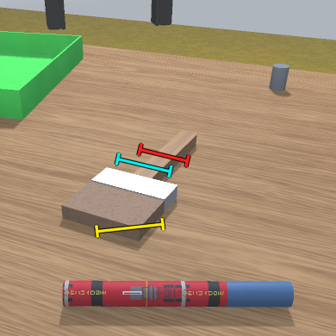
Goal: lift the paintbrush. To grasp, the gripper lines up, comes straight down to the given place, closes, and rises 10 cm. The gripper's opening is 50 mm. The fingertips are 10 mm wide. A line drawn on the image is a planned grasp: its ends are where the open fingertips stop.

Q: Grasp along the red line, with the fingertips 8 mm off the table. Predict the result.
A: It's held firmly, and lifts cleanly.
